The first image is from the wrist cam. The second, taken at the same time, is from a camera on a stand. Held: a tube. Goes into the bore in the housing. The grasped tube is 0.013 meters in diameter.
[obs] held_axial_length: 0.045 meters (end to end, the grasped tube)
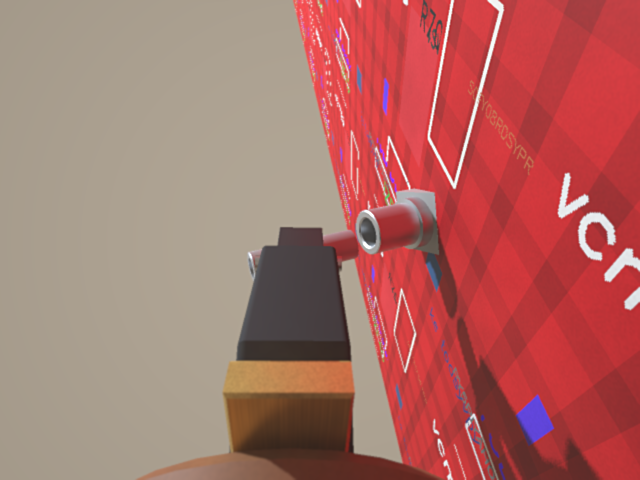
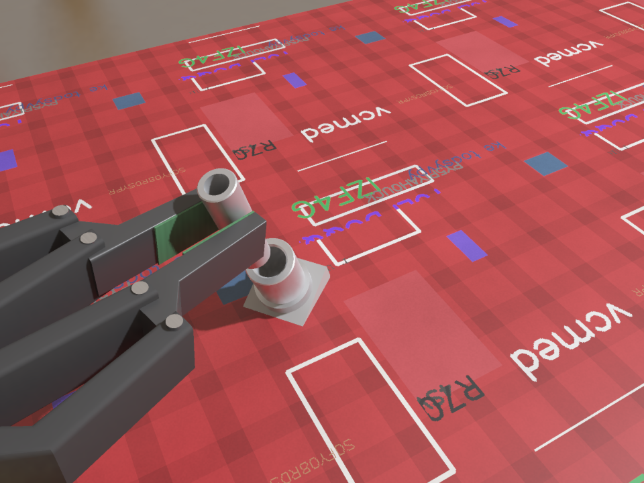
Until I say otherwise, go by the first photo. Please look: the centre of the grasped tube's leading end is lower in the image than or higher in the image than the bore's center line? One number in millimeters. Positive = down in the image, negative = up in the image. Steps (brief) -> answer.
Tip at (351, 244), bore at (367, 232)
Gap along the axis ≈ 9.8 mm
Pushed straight in, it lands at (370, 239)
Its miss has a component of 7.5 px down in the image
Scale that way ≈ 2.21 px/mm
Offset = 7.5 / 2.21 = 3.4 mm
=> 3.4

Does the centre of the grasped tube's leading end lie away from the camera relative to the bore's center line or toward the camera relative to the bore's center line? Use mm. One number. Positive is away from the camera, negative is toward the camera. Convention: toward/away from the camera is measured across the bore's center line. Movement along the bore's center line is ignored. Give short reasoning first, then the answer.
The first photo: tip at (351, 244), bore at (367, 232)
The second photo: tip at (253, 253), bore at (269, 260)
Let g be the gap along the axis, d the offset away from the first photo's camera, and s the offset downward in the first photo
s ≈ 3.4 mm
In the first photo it looks 7.7 mm out along the axis: 0.86 g + 0.5 d - 0.01 s = 7.7
In the second photo it looks -3.6 mm across the axis (right is positive): 0.62 d - 0.79 s = -3.6
Solving: g = 9.9 mm, d = -1.5 mm
=> -1.5

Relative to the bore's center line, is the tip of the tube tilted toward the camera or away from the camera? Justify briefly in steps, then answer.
If it were straight, the tube would be seen about 62° from end-on
It's seen about 66° from end-on
Its back end leans 66 - 62 = 4° away from the camera, so its tip points toward the camera
=> toward
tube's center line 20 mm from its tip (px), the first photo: (309, 254)
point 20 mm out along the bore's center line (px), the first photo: (328, 241)
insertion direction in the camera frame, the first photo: [0.90, -0.20, 0.40]
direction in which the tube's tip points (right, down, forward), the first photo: [0.92, -0.21, 0.33]
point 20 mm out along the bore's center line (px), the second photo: (255, 238)
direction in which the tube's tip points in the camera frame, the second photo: [0.15, 0.49, 0.86]
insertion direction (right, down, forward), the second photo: [0.16, 0.43, 0.89]
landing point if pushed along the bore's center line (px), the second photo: (260, 263)

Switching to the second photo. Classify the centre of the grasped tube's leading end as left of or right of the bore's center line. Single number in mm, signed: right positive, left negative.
-3.6

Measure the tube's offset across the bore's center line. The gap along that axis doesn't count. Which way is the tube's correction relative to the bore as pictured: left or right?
Right
